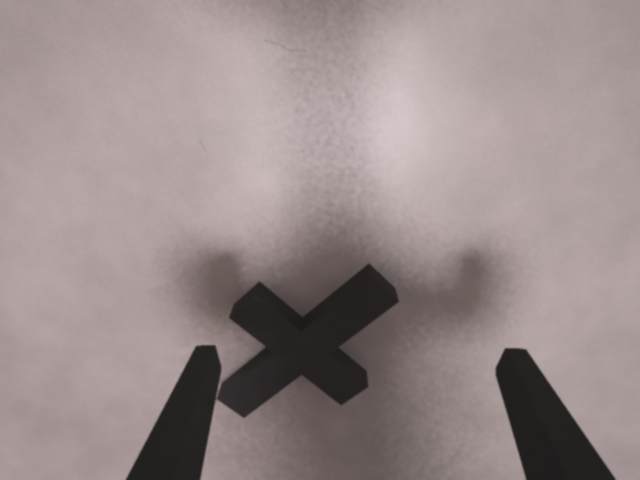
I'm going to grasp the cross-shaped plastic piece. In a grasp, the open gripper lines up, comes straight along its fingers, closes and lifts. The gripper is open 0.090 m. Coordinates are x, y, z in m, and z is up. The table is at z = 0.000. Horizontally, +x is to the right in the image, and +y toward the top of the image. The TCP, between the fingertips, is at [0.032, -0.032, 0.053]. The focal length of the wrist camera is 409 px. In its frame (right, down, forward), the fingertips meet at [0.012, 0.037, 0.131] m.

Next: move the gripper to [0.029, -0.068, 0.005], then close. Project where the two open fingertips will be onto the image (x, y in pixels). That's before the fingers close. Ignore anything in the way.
[245, 347] and [440, 348]

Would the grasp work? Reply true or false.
true
